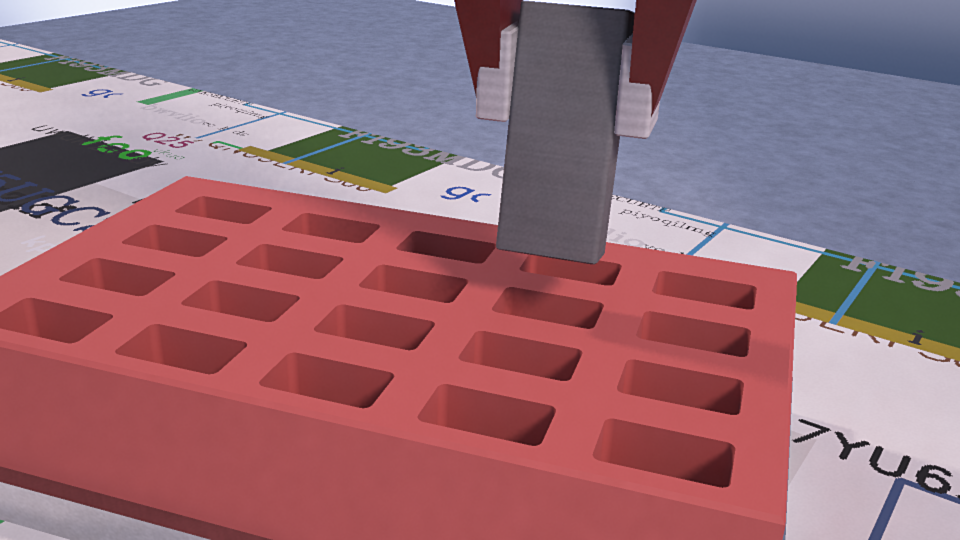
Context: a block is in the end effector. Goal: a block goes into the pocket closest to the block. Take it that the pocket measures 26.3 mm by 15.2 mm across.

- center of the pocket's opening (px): [548, 307]
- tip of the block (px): [550, 251]
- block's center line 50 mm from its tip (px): [574, 45]
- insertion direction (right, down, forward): [-0.03, 0.90, 0.43]
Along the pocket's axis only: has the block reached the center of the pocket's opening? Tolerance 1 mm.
no
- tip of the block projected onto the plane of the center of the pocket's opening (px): [546, 304]
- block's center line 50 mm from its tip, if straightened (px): [565, 49]
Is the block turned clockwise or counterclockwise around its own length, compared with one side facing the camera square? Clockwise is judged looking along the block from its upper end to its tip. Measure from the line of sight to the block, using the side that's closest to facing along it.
clockwise
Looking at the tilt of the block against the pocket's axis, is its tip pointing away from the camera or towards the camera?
towards
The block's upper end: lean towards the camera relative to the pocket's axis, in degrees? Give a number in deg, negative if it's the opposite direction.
-12
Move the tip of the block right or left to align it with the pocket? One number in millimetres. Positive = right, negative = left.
0
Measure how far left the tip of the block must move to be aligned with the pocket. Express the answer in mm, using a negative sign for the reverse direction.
0
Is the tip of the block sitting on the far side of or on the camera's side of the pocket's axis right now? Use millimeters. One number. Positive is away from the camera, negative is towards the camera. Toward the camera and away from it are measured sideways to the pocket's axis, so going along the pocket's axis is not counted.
1
